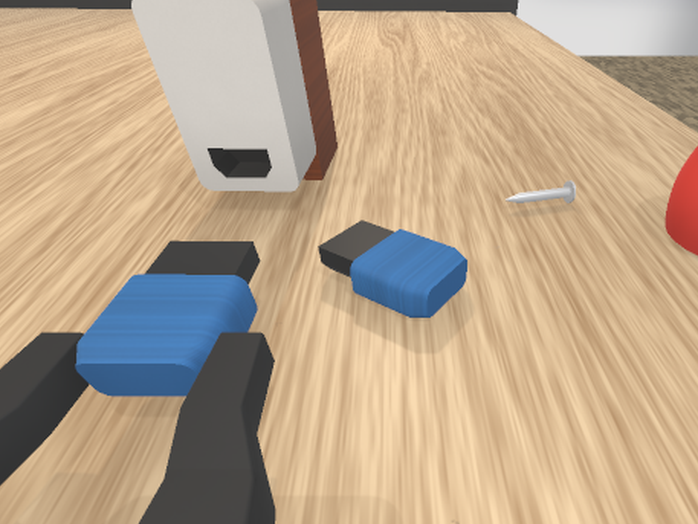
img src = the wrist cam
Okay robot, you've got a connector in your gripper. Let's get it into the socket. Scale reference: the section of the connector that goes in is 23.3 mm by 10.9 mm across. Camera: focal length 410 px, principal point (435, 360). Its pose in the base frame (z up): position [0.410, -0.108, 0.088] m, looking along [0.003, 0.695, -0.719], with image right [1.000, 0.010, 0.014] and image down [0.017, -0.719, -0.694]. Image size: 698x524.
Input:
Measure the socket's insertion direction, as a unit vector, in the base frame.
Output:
[-0.01, 1.00, 0.00]
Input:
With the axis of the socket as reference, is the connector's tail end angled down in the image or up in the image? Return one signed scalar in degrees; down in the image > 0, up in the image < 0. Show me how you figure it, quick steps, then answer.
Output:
Tip at (219, 257)
30 mm back along its center line: (175, 328)
If it were straight, that would be at (173, 325)
The difference has a component of 4.1 px down in the image
At about 3.65 px/mm, that's 4.1 / 3.65 = 1.1 mm
Its tail end leans asin(1.1 / 30) = 2° that way, so its tip points up in the image
Final answer: 2
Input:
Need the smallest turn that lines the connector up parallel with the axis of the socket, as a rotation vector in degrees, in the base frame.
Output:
[-2, 0, 0]
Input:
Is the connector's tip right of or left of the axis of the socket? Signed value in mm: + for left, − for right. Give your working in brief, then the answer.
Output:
Tip at (219, 257), socket at (241, 163)
Gap along the axis ≈ 69.3 mm
Pushed straight in, it lands at (281, 164)
Its miss has a component of 39.4 px right
Scale that way ≈ 2.45 px/mm
Offset = 39.4 / 2.45 = 16.1 mm
Final answer: -16.1
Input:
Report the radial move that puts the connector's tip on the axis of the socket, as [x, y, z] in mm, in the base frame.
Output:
[-16.1, -0.2, 0.2]
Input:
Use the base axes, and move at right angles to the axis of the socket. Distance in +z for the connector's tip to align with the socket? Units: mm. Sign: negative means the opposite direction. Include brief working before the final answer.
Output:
Move right ≈ -16.1 mm, along [1.00, 0.01, 0.01]
Move down in the image ≈ -0.4 mm, along [0.01, 0.00, -1.00]
z: -16.1 × 0.01 + -0.4 × -1.0 = 0.2 mm
Final answer: 0.2
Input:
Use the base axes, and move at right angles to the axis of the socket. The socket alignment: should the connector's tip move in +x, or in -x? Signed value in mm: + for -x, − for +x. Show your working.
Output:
Move right ≈ -16.1 mm, along [1.00, 0.01, 0.01]
Move down in the image ≈ -0.4 mm, along [0.01, 0.00, -1.00]
x: -16.1 × 1.0 + -0.4 × 0.01 = -16.1 mm
Final answer: 16.1
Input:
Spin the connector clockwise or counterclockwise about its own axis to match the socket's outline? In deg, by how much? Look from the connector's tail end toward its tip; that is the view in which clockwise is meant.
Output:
1° clockwise
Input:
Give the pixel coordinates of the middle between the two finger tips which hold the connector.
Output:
(161, 348)
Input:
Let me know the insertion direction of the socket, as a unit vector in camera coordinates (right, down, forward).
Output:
[0.00, -0.72, 0.69]
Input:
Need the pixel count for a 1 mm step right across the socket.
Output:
2.5
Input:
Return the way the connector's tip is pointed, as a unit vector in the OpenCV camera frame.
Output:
[0.00, -0.75, 0.67]
